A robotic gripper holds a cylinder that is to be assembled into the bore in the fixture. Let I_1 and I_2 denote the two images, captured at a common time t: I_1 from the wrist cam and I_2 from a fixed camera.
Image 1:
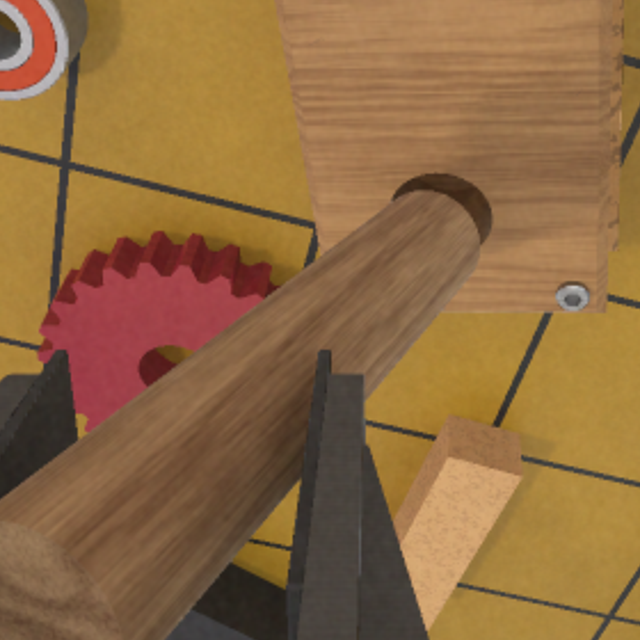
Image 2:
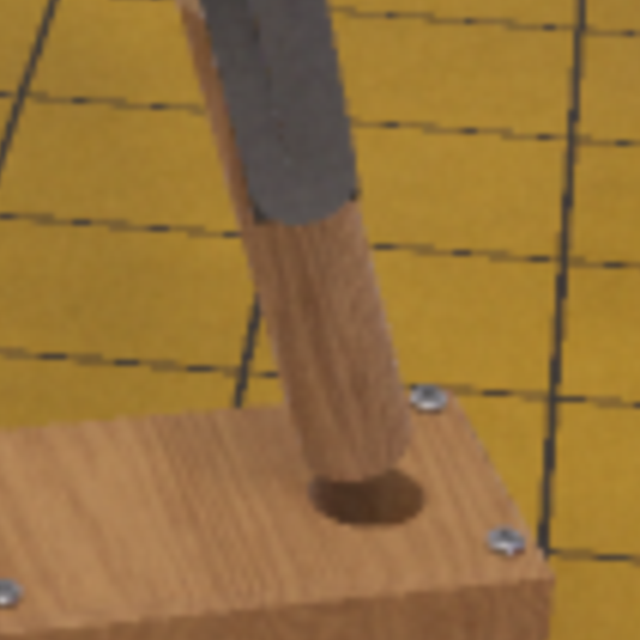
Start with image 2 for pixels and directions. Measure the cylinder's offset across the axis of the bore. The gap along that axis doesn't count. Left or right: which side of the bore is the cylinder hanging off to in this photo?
left

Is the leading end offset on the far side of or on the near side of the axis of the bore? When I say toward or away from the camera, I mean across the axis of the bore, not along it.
Near side

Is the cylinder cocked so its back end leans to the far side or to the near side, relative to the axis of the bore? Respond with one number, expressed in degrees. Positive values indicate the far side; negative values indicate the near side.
-17

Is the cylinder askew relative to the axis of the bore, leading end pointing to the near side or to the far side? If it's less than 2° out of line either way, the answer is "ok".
Far side

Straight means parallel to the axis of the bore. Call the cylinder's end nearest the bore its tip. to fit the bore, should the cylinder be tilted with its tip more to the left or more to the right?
left
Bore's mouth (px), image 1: (440, 217)
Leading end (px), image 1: (428, 242)
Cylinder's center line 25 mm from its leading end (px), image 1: (363, 303)
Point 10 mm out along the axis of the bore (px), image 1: (433, 256)
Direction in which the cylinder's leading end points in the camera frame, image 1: [0.35, -0.27, 0.90]
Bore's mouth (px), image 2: (366, 494)
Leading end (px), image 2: (355, 436)
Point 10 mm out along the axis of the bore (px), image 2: (371, 432)
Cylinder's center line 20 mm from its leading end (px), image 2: (329, 337)
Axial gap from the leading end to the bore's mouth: 10 mm
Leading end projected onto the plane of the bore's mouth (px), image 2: (349, 498)
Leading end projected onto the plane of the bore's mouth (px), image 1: (435, 203)

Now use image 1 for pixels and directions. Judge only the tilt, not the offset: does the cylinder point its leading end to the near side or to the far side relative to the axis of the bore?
Far side

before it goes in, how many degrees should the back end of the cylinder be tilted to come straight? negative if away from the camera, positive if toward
-15°
